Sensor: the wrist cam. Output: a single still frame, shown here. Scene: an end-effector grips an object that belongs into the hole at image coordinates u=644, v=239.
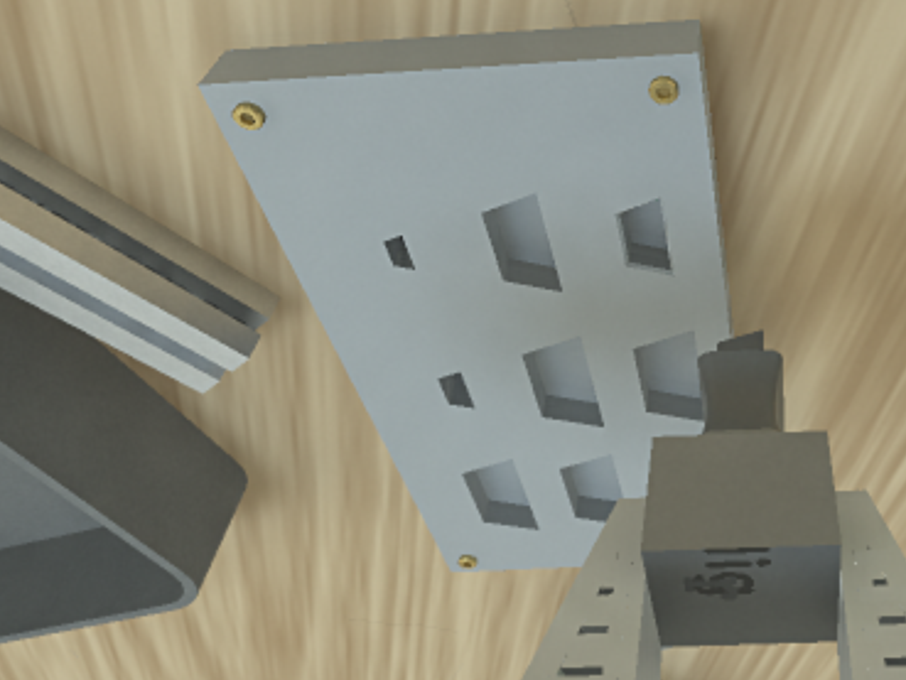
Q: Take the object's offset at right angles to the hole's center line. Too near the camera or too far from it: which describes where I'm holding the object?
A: Too near the camera.
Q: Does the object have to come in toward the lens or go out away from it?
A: out
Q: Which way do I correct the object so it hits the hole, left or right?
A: left
